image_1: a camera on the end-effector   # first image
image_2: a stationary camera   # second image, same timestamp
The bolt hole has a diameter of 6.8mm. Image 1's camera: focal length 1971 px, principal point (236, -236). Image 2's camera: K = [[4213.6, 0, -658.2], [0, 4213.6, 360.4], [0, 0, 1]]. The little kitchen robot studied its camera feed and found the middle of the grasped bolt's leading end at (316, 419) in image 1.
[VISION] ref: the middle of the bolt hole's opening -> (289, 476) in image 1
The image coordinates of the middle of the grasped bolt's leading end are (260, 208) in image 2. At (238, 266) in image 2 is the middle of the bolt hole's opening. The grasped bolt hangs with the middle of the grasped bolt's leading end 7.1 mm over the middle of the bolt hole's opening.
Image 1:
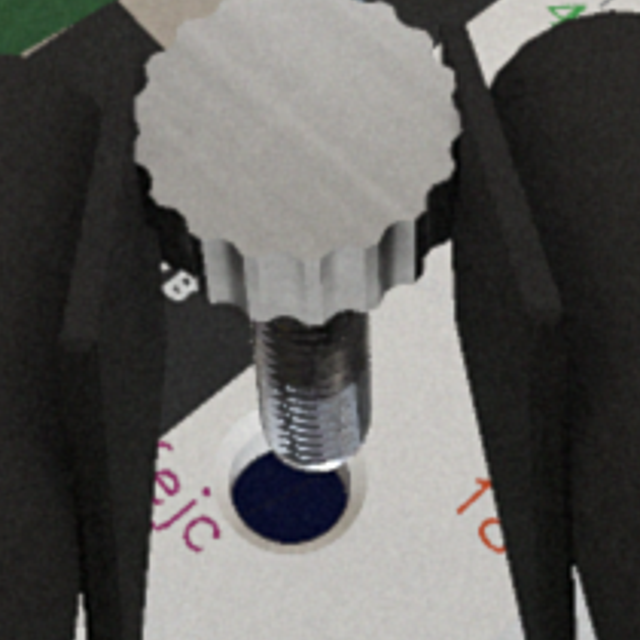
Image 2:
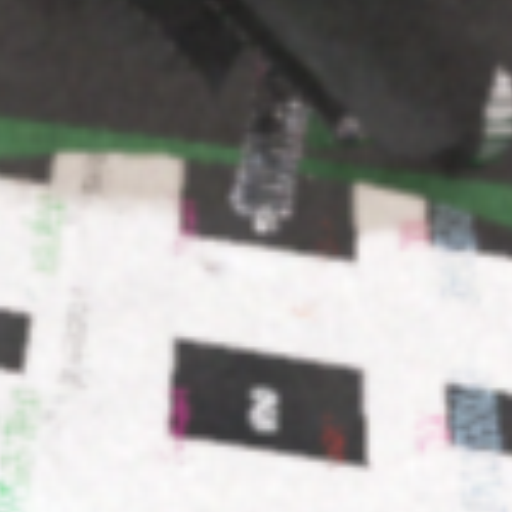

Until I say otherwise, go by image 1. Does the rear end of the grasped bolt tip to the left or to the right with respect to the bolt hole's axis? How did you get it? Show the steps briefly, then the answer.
Lower end at (316, 419)
20 mm back along its center line: (301, 204)
If it were straight, that would be at (325, 223)
The difference has a component of 24.2 px to the left
At about 22.1 px/mm, that's 24.2 / 22.1 = 1.1 mm
Its rear end leans asin(1.1 / 20) = 3° that way, so its lower end points to the right
So: Left

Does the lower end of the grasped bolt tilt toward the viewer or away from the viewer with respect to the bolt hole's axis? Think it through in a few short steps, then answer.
Lower end at (316, 419)
20 mm back along its center line: (301, 204)
If it were straight, that would be at (325, 223)
The difference has a component of 18.6 px away from the viewer
At about 19.65 px/mm, that's 18.6 / 19.65 = 0.9 mm
Its rear end leans asin(0.9 / 20) = 3° that way, so its lower end points toward the viewer
So: Toward

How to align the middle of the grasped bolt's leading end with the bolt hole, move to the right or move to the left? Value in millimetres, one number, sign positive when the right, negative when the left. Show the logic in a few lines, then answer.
Lower end at (316, 419), bolt hole at (289, 476)
Gap along the axis ≈ 7.1 mm
Pushed straight in, it lands at (313, 476)
Its miss has a component of 23.7 px to the right
Scale that way ≈ 18.15 px/mm
Offset = 23.7 / 18.15 = 1.3 mm
So: -1.3
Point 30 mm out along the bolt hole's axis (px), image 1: (297, 190)
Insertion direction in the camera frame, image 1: [0.01, 0.68, 0.73]
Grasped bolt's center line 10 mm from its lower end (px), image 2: (278, 115)
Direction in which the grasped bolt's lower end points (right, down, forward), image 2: [-0.10, 0.94, 0.33]
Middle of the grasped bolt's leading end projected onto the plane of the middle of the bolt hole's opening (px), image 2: (248, 271)

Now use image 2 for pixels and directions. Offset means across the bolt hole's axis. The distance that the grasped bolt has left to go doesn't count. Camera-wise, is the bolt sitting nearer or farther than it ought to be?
nearer

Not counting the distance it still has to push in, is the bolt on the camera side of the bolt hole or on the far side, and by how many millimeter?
On the camera side, 0.8 mm.

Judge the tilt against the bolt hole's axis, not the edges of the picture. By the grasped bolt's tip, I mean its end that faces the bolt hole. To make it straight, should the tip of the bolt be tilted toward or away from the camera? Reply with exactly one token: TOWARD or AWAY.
AWAY
